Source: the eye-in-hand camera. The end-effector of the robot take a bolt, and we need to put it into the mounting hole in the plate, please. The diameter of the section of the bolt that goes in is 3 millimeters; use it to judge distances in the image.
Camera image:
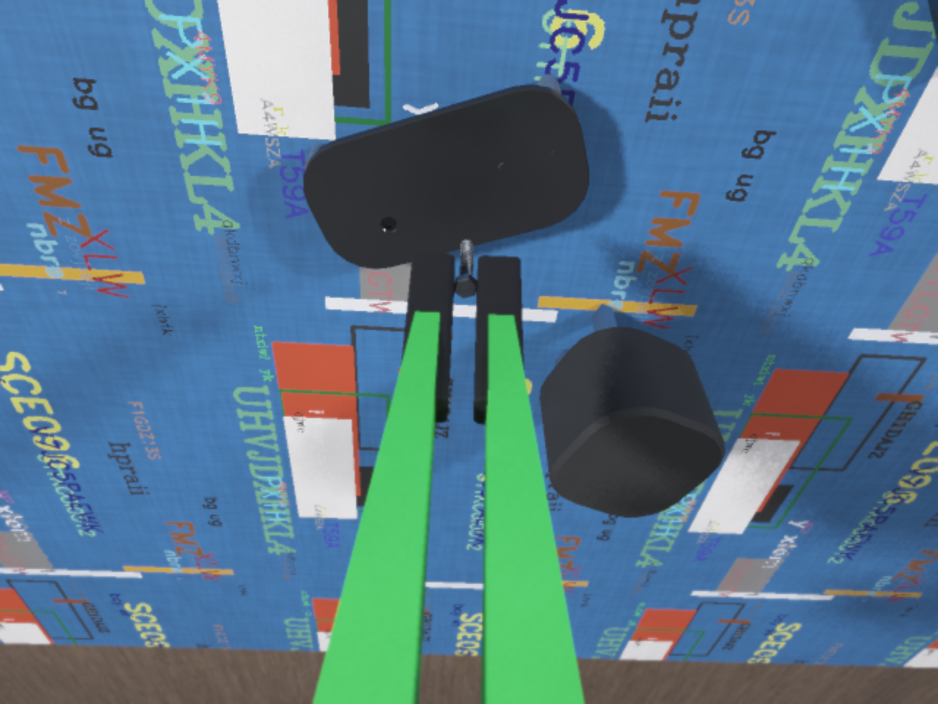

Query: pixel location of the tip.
[467, 244]

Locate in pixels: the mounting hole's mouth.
[389, 225]

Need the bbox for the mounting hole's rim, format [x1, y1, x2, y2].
[381, 218, 396, 231]

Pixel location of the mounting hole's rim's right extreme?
[396, 225]

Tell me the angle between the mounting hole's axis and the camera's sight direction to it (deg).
31.6

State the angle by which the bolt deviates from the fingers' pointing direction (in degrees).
16.2

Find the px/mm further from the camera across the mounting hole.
3.2

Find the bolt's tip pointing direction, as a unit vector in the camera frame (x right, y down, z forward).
[0.02, -0.61, 0.79]

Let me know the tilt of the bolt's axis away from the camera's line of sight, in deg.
28.5

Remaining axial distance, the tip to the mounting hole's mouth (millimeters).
24.5 mm

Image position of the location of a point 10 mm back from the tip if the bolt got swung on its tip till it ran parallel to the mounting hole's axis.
[467, 269]

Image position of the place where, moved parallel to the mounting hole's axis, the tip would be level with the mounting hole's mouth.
[466, 193]

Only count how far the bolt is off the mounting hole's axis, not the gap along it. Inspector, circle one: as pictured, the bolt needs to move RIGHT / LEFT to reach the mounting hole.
Left

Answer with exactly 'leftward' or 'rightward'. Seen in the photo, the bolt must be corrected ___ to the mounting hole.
leftward

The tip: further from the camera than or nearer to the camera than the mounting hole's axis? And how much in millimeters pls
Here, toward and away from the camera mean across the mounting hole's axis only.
11.5 mm nearer

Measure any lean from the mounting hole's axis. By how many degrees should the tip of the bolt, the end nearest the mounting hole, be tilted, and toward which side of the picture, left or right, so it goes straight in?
1.9° to the left

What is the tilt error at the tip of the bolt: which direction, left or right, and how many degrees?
Right, 1.9°
